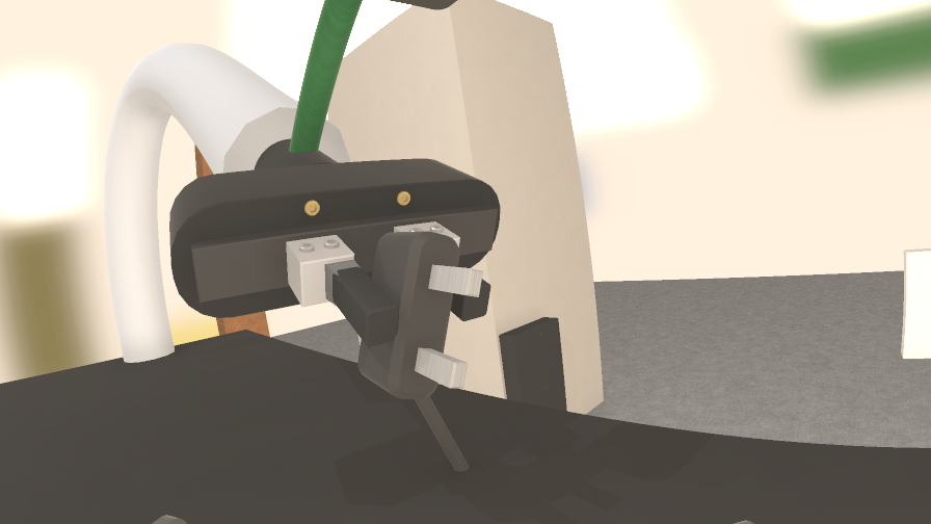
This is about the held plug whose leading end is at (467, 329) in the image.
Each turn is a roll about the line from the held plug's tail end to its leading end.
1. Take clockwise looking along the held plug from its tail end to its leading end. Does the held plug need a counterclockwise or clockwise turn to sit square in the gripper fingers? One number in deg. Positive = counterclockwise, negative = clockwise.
-19
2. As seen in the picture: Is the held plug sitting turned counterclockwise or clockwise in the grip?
Clockwise
